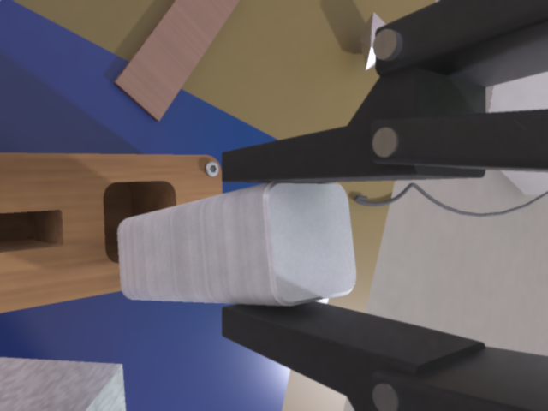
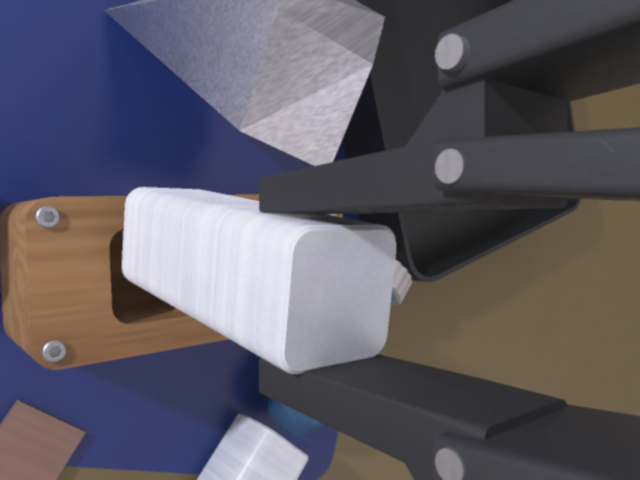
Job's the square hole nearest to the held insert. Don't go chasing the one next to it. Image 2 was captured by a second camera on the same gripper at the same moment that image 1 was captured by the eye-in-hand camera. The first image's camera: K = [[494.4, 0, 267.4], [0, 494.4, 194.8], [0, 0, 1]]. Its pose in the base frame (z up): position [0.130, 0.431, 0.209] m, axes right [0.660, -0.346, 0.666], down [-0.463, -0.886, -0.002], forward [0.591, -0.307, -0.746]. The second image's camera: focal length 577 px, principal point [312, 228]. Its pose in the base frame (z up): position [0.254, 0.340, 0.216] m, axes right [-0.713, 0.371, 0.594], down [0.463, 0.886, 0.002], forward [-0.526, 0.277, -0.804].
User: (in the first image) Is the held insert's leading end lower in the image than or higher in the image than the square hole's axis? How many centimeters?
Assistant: Lower, 1.18 cm
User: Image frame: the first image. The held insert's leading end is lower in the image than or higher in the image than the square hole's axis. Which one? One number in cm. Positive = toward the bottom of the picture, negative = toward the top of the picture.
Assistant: +1.18
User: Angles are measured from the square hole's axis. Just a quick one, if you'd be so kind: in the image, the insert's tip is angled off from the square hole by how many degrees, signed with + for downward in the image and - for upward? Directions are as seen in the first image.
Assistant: +8°
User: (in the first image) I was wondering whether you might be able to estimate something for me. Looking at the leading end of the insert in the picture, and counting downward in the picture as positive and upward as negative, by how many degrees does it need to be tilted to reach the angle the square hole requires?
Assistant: -8°
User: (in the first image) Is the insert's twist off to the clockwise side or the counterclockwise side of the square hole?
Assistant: clockwise
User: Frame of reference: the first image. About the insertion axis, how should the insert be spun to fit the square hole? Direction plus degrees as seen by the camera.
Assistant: CCW 3°
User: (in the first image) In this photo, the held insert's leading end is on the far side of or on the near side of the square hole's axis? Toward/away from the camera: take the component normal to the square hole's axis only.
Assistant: Far side
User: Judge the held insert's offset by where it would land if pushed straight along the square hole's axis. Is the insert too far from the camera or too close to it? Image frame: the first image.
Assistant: Too far from the camera, by 2.4 mm.
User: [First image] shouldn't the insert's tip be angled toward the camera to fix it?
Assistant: yes
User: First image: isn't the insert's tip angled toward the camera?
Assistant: no
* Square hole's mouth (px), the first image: [142, 220]
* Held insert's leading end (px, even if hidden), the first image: [155, 256]
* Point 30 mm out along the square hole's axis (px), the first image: [187, 224]
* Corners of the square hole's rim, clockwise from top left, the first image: [102, 182], [175, 180], [178, 255], [106, 265]
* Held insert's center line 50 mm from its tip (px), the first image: [241, 247]
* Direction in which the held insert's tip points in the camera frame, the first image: [-0.63, 0.14, 0.76]
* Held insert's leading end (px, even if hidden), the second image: [168, 234]
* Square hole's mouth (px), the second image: [157, 273]
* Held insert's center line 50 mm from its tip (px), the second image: [261, 268]
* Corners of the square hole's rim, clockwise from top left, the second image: [108, 229], [199, 225], [202, 313], [112, 326]
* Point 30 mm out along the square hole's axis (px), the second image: [200, 281]
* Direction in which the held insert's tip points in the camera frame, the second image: [-0.61, -0.14, 0.78]
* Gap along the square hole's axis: 0.91 cm
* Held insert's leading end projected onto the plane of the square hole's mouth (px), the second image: [156, 234]
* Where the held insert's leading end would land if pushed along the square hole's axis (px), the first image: [143, 253]
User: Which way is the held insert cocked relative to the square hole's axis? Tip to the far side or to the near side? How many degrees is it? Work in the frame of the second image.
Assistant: Near side, 3°
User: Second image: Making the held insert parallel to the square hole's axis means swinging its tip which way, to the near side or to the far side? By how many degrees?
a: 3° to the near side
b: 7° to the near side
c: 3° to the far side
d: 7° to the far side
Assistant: c
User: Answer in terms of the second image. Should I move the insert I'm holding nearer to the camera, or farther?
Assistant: I should move it farther.
